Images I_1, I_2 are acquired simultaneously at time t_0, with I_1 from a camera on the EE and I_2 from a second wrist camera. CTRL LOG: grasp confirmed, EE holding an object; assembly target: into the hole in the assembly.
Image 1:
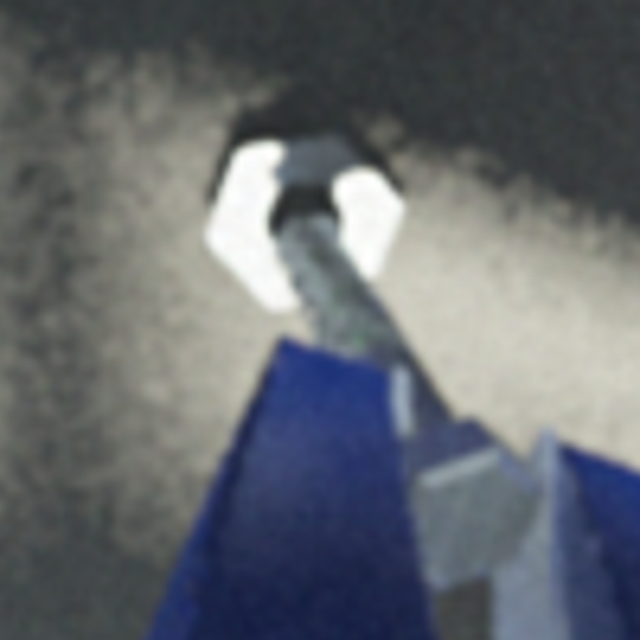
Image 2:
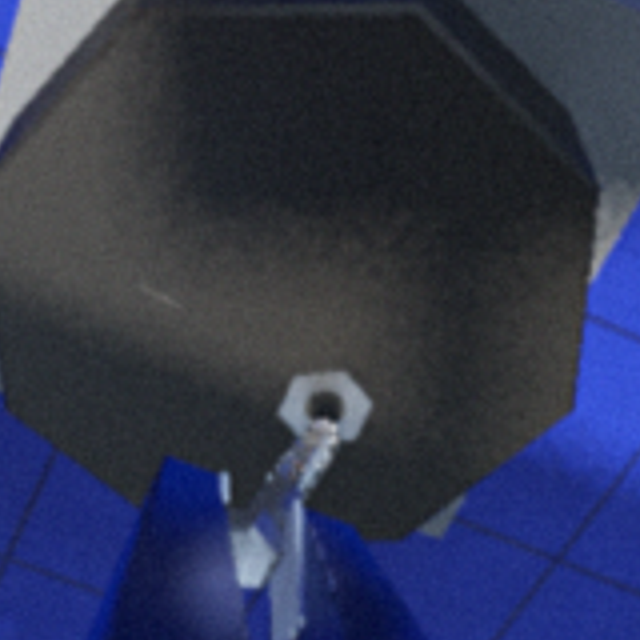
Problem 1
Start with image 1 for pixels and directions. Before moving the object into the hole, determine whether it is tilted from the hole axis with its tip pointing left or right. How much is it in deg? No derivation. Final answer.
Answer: left, 17°
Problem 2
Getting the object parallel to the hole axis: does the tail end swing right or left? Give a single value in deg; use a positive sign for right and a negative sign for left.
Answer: -17
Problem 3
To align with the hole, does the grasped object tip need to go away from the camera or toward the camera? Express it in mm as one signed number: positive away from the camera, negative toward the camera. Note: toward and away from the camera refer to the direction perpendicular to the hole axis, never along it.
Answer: 0.5
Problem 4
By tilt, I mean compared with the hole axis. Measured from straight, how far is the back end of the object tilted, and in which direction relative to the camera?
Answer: 7°, away from the camera
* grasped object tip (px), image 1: (306, 248)
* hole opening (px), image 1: (304, 222)
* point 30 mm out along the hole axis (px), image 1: (296, 415)
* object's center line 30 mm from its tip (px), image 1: (461, 506)
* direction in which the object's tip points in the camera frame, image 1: [-0.33, -0.47, 0.82]
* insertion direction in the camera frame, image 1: [-0.04, -0.37, 0.93]
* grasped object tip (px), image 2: (323, 436)
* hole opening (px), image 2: (325, 408)
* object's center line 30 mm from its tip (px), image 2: (243, 550)
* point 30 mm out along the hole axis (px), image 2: (323, 551)
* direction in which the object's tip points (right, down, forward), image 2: [0.33, -0.41, 0.85]
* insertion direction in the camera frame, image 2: [0.05, -0.55, 0.83]
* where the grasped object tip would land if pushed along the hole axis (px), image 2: (323, 411)
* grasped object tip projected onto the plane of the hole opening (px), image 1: (307, 215)
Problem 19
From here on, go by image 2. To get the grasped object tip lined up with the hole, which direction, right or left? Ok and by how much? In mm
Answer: right, 0.2 mm
